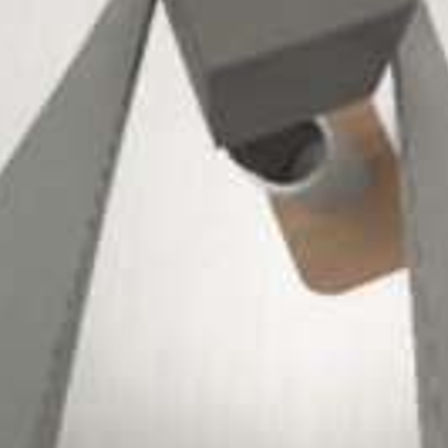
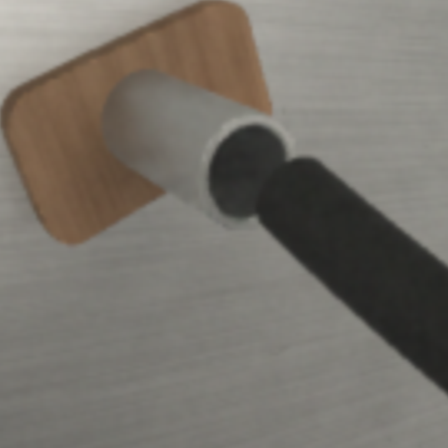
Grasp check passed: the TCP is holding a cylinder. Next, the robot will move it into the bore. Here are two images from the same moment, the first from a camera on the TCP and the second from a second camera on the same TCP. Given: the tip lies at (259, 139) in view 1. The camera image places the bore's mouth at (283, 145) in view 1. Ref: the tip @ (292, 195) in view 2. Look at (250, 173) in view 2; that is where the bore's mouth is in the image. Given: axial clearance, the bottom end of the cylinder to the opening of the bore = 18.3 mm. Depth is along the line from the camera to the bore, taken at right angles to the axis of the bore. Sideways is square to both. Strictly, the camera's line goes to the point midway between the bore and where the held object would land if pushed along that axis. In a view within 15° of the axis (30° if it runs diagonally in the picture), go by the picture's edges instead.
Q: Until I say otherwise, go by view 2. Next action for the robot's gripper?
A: Swing the cylinder's back end 12 degrees up in the image and 10 degrees closer to the camera, pivoting on its tip. Move the cylinder 2 mm farther from the camera. Then slide it straight in.
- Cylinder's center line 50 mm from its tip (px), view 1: (264, 70)
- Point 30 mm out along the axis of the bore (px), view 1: (248, 119)
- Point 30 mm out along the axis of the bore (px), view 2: (338, 215)
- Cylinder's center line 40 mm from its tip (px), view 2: (439, 322)
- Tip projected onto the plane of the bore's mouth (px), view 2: (242, 170)
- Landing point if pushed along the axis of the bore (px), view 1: (279, 153)
